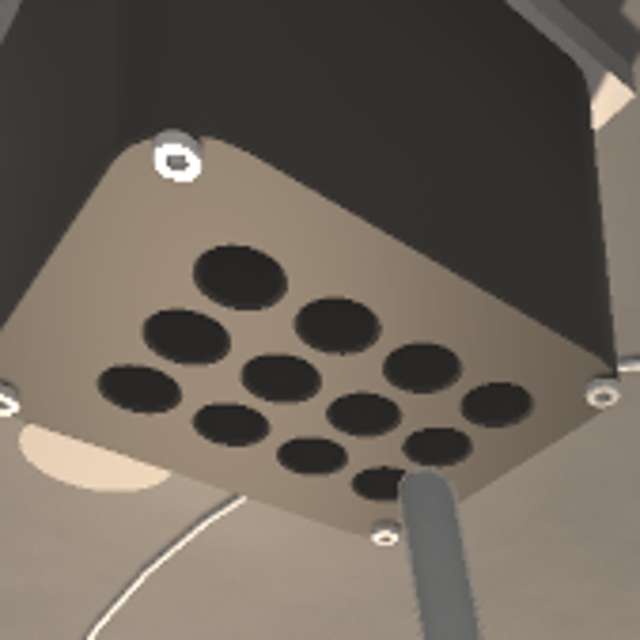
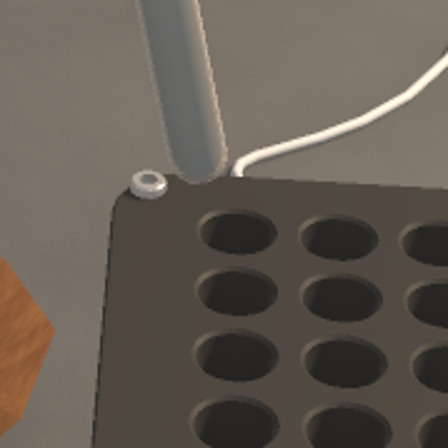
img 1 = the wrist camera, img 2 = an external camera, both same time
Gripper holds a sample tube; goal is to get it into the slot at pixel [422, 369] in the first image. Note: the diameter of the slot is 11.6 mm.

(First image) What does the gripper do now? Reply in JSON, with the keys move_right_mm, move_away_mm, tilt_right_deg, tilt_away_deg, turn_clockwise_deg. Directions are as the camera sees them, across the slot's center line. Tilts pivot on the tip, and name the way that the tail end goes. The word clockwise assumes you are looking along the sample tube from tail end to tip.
{"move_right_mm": 0.7, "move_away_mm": 8.9, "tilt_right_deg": -6, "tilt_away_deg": 11, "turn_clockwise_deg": 0}
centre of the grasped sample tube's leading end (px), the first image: (423, 474)
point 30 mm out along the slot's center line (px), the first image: (431, 541)
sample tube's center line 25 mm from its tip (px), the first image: (448, 616)
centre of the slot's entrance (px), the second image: (236, 290)
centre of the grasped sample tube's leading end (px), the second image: (201, 177)
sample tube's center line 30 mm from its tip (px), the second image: (167, 5)
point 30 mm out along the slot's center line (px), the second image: (248, 121)
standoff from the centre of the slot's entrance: 24 mm
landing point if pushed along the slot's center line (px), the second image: (193, 312)
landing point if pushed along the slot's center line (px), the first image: (416, 331)
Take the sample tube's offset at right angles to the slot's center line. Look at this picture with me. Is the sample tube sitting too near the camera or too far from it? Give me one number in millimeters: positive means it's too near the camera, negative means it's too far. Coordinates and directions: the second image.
+6 mm
